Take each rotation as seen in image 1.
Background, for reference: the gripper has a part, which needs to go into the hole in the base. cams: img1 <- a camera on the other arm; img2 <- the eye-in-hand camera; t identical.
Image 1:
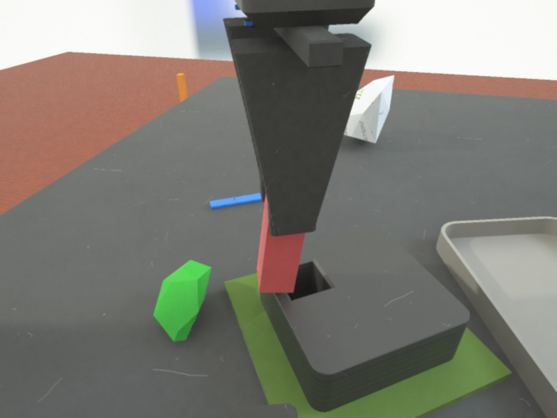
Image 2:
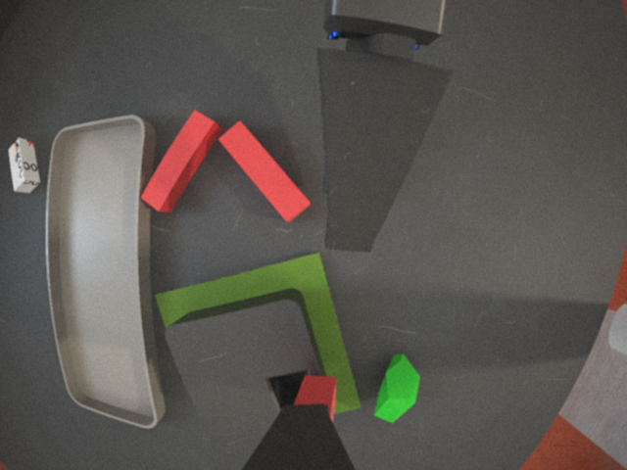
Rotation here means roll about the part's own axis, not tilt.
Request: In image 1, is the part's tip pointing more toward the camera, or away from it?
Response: away
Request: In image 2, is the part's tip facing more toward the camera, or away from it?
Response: away
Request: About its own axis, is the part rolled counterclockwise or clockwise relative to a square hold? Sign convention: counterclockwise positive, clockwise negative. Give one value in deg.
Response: -4
